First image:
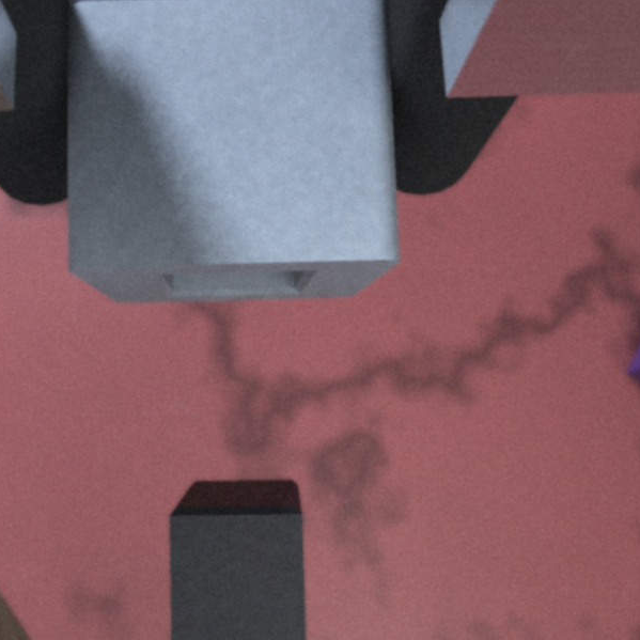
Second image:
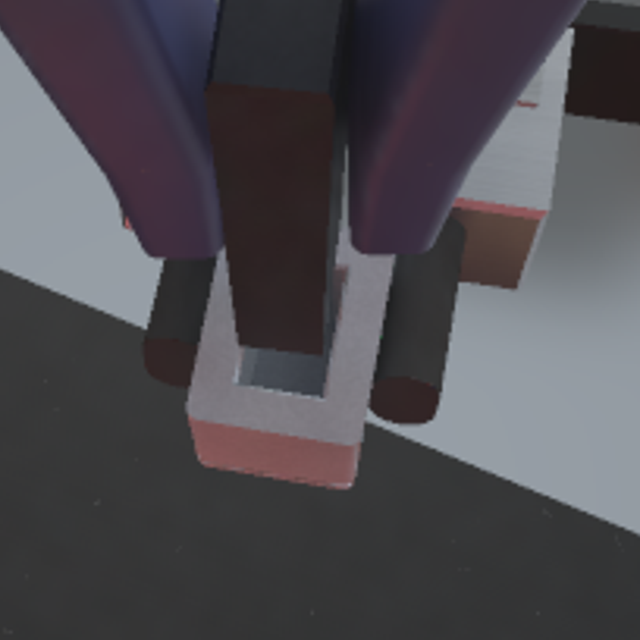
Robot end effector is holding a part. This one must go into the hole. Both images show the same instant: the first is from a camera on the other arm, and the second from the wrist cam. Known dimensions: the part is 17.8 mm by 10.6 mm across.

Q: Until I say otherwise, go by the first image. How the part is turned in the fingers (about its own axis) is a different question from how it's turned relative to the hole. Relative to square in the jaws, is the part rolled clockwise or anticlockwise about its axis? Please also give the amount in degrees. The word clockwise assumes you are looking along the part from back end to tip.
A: Clockwise, 8 degrees
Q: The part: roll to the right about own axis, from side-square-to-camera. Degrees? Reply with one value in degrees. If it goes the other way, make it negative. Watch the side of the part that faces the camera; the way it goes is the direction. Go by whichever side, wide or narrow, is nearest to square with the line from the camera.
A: -3
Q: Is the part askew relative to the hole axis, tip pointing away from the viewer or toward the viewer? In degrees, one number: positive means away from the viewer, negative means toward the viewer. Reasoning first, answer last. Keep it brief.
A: Tip at (240, 491)
10 mm back along its center line: (242, 608)
If it were straight, that would be at (243, 609)
The difference has a component of 0.7 px away from the viewer
At about 2.69 px/mm, that's 0.7 / 2.69 = 0.3 mm
Its back end leans asin(0.3 / 10) = 2° that way, so its tip points toward the viewer
Answer: -2
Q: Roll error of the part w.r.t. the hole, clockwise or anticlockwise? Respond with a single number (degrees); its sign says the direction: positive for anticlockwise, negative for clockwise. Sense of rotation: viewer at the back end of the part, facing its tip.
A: 3
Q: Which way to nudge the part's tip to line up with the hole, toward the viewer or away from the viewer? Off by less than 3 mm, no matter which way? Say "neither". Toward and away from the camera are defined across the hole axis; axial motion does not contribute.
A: neither
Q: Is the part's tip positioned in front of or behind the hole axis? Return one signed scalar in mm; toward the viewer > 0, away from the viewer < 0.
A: -2.2
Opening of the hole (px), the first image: (233, 285)
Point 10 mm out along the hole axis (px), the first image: (236, 399)
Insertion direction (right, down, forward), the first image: [-0.02, -0.99, 0.13]
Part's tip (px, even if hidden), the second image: (289, 286)
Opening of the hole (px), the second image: (292, 325)
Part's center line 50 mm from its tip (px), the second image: (285, 63)
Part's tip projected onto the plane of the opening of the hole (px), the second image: (290, 340)
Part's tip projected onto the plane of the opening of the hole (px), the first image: (234, 287)
